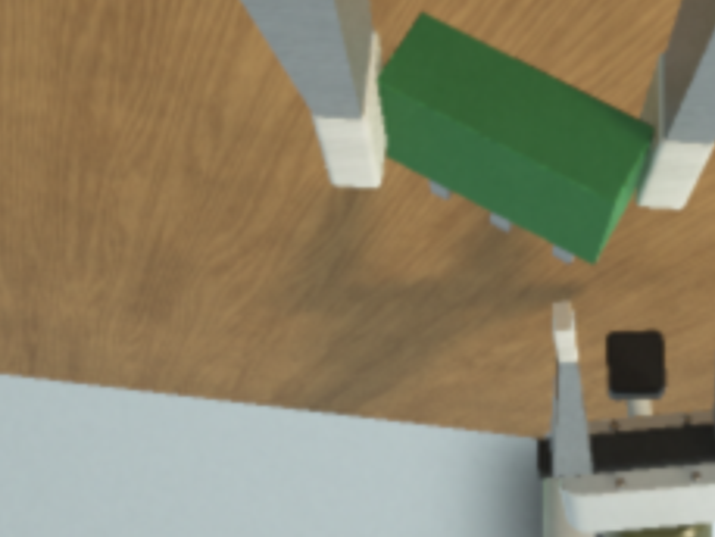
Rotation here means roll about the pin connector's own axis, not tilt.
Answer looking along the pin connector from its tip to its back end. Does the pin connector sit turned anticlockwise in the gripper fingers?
yes
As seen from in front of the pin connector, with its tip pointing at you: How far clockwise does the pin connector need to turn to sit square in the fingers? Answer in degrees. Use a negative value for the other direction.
25
